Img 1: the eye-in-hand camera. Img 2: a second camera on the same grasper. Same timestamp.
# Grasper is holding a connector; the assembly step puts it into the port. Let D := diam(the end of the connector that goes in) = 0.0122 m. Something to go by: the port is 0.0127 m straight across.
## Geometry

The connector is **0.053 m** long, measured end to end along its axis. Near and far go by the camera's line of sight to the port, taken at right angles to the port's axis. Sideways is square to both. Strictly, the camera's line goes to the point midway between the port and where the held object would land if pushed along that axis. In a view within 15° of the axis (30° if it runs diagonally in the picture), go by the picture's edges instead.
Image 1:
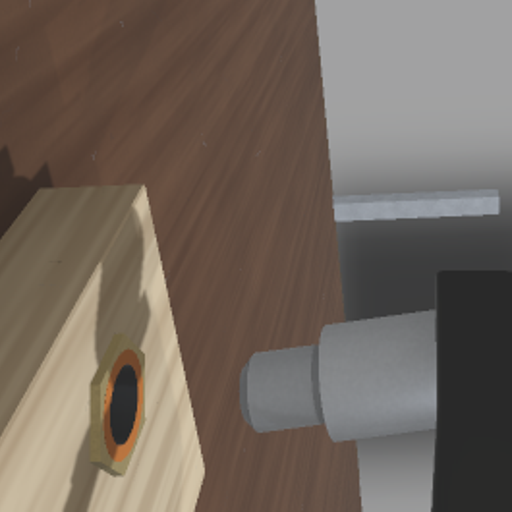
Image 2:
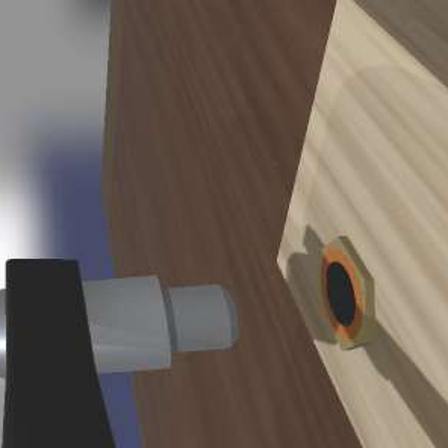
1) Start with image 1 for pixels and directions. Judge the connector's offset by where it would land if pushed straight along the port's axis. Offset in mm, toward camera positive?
3.7 mm
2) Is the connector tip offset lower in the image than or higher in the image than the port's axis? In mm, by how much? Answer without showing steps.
0.8 mm higher
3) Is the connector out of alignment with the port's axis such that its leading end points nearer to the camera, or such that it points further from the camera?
further
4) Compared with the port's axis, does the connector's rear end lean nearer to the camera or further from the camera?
nearer
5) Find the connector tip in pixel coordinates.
[246, 393]
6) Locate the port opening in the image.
[124, 404]
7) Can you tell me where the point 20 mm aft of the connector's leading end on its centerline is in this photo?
[367, 377]
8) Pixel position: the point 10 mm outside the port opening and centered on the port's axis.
[183, 401]
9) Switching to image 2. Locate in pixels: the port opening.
[340, 293]
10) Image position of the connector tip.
[232, 315]
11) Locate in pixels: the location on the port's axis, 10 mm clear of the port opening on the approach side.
[289, 294]
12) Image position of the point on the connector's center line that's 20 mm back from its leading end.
[132, 323]
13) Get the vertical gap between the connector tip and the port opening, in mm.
21.5
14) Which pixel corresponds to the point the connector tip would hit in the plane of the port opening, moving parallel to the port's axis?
[341, 312]
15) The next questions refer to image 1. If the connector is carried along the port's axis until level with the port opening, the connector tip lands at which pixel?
[116, 399]
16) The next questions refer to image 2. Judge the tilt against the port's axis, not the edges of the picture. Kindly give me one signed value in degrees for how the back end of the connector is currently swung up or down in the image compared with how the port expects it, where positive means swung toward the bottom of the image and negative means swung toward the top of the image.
+3°
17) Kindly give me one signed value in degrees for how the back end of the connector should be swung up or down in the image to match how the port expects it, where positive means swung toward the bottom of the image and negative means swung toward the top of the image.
-3°
